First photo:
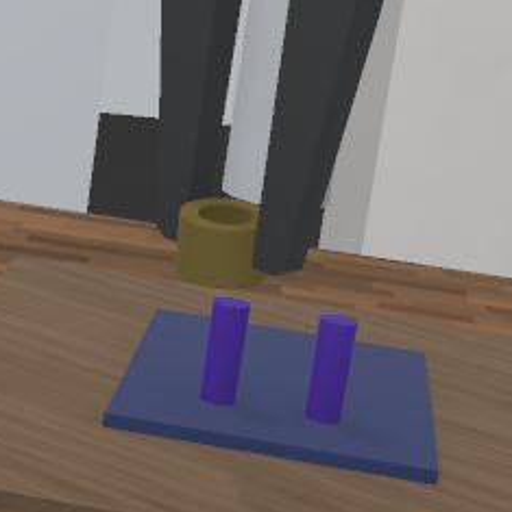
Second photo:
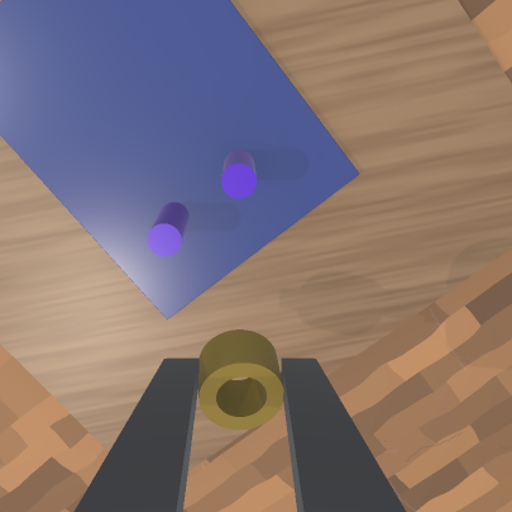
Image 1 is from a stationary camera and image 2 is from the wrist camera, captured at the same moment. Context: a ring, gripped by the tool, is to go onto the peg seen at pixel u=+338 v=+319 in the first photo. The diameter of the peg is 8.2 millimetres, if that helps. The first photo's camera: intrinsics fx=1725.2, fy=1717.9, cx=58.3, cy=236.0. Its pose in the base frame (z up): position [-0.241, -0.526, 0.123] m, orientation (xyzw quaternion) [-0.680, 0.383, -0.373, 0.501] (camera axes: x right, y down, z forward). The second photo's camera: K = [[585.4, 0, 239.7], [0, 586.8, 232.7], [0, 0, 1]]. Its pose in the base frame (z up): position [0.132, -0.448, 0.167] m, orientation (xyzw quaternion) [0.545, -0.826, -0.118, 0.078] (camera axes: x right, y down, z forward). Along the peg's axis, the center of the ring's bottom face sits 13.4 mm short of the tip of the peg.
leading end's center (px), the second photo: [238, 361]
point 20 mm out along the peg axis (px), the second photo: [238, 201]
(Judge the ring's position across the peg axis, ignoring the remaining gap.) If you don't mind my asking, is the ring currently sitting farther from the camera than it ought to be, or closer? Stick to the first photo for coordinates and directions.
closer
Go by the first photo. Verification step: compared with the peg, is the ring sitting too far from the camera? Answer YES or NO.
NO
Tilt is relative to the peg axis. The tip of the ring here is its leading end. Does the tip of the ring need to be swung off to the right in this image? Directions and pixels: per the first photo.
No.
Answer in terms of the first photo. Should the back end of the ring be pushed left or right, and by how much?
Right, 3°
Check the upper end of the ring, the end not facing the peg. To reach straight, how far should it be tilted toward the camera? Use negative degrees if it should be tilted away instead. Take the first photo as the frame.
-10°
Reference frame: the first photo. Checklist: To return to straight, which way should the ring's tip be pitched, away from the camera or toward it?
The tip should be pitched 10° toward the camera.
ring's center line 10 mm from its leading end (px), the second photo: [241, 391]
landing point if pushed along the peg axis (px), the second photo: [238, 335]
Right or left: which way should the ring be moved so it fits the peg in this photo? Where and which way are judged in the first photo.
right
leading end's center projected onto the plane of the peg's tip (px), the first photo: [211, 336]
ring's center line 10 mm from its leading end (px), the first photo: [225, 223]
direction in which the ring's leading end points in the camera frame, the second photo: [-0.07, -0.43, 0.90]
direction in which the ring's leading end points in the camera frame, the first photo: [-0.04, 0.93, 0.37]
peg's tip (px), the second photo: [239, 181]
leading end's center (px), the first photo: [221, 271]
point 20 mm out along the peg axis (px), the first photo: [354, 228]
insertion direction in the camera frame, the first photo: [-0.12, 0.97, 0.22]
